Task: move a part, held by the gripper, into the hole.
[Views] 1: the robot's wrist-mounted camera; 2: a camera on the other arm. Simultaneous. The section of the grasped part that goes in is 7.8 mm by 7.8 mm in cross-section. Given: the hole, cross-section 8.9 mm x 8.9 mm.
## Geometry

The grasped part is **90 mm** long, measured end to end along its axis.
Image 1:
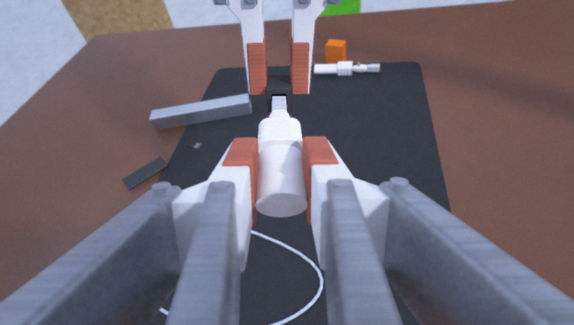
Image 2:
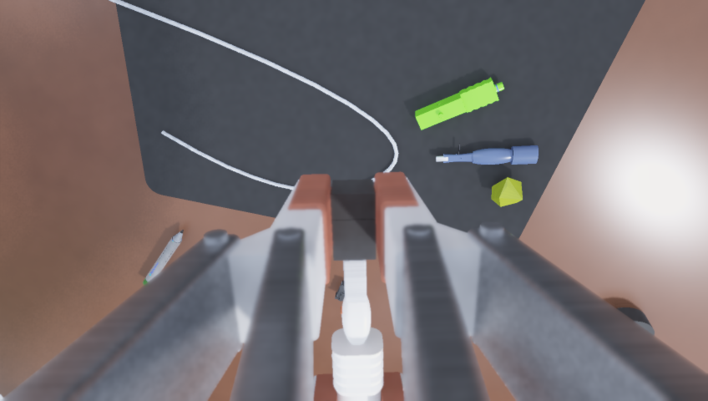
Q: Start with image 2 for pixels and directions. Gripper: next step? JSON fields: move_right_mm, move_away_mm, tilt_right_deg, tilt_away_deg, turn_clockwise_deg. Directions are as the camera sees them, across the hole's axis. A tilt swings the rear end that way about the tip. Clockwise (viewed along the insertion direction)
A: {"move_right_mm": 0.1, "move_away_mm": 0.0, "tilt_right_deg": 0, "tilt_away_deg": 0, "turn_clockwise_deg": 0}
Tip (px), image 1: [279, 102]
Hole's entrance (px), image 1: [279, 101]
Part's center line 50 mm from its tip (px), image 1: [280, 146]
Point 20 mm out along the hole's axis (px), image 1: [279, 116]
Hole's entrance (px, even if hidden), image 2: [354, 250]
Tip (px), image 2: [354, 255]
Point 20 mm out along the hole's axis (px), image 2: [355, 299]
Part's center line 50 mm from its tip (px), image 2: [358, 367]
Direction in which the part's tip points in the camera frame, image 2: [-0.03, -0.94, -0.35]
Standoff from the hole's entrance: 1.9 mm
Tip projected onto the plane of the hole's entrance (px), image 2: [354, 250]
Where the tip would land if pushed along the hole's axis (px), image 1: [279, 101]
